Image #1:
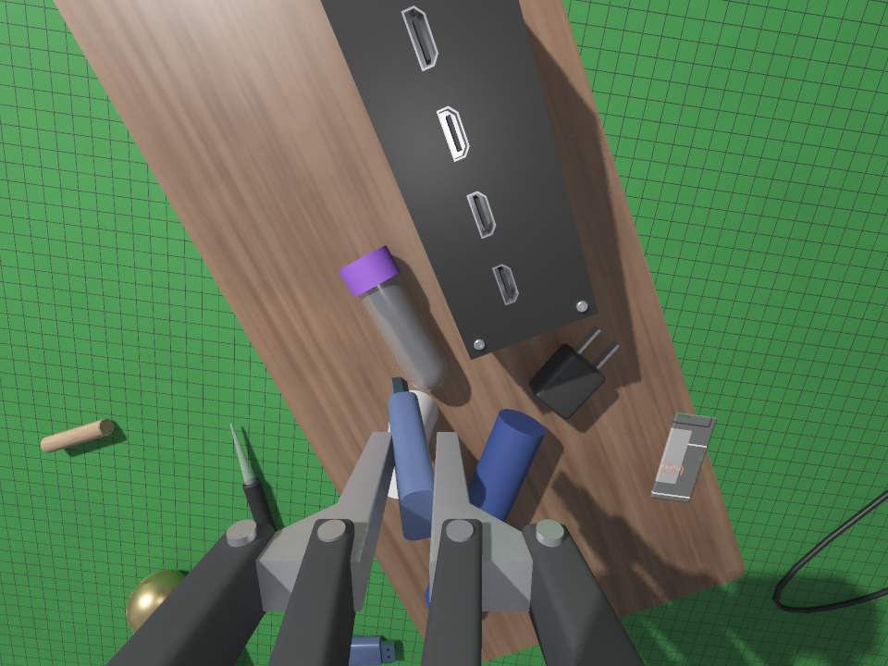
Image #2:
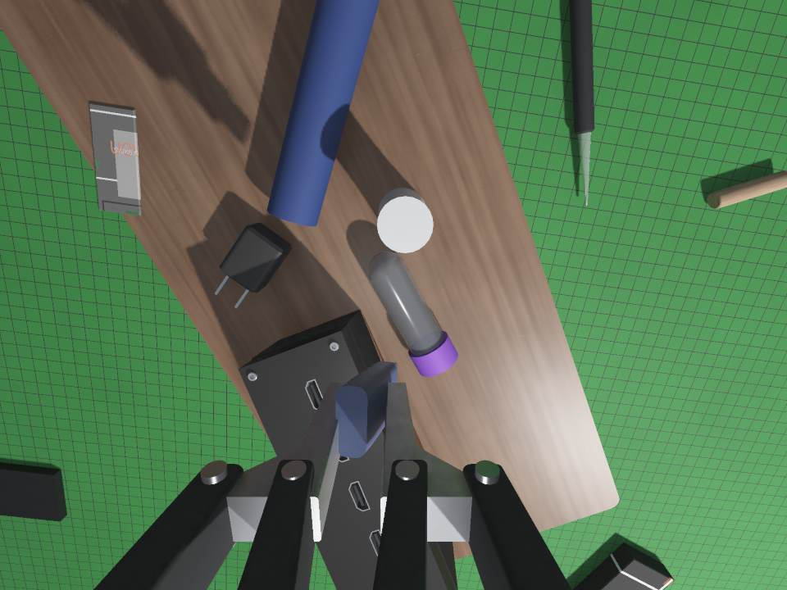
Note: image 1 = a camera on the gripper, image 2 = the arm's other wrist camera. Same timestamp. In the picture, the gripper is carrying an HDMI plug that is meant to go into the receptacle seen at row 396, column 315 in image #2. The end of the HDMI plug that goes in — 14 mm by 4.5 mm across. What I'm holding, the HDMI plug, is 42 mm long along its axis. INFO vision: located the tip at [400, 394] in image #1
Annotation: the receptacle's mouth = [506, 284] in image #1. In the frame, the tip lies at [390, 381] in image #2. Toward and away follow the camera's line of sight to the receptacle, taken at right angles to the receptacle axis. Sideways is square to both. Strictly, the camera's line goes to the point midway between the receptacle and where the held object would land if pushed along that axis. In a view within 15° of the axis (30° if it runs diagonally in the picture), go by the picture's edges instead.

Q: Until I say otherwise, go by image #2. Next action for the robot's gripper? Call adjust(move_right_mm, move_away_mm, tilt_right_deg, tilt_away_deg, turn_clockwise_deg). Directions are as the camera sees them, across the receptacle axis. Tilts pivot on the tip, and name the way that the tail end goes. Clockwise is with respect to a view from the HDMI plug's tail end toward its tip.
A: adjust(-24.7, 37.2, 11, 3, -21)
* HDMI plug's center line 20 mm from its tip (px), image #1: [408, 443]
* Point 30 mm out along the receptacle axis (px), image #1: [524, 313]
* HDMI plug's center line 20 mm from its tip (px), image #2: [375, 397]
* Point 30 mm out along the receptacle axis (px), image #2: [293, 427]
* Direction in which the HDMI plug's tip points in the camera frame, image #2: [0.21, 0.01, 0.98]
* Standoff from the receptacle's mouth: 38.0 mm
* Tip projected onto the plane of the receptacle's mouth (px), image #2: [397, 351]
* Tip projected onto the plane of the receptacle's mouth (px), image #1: [405, 341]
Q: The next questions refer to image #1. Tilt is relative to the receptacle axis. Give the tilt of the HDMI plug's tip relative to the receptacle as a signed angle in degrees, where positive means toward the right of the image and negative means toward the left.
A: -7.3°
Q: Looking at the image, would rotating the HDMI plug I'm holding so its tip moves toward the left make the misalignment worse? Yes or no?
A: Yes
